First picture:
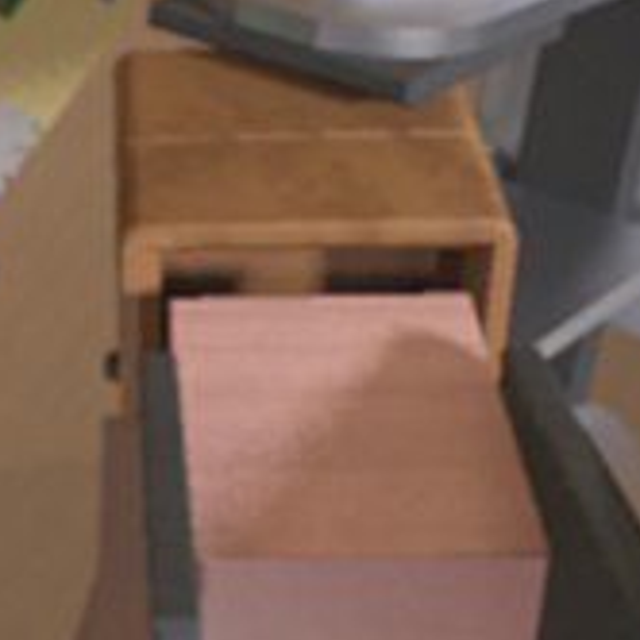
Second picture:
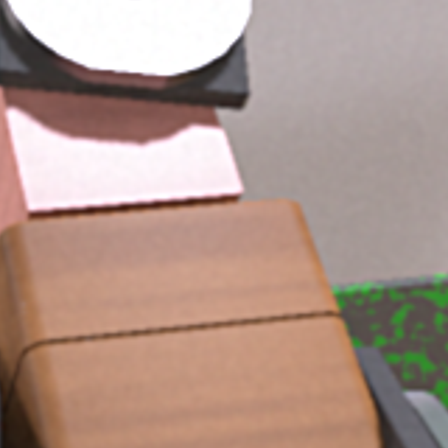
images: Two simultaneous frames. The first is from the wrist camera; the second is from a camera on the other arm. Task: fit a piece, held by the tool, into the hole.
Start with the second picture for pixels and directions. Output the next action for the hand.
It's lined up and straight, so push it straight in.

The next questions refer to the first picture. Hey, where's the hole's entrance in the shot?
(308, 382)

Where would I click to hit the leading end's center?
(313, 410)

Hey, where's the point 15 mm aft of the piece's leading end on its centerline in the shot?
(342, 581)

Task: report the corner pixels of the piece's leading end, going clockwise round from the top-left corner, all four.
(172, 299), (468, 294), (444, 512), (172, 515)

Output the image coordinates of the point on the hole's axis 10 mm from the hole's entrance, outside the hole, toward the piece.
(326, 487)

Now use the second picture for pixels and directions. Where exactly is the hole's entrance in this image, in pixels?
(123, 287)

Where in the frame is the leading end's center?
(115, 259)

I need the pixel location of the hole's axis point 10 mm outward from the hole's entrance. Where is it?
(97, 191)

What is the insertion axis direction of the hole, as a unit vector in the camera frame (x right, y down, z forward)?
[0.16, 0.84, -0.52]

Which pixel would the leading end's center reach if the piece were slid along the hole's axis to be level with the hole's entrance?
(123, 287)

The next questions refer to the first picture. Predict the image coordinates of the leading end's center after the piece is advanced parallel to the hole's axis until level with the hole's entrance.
(308, 382)
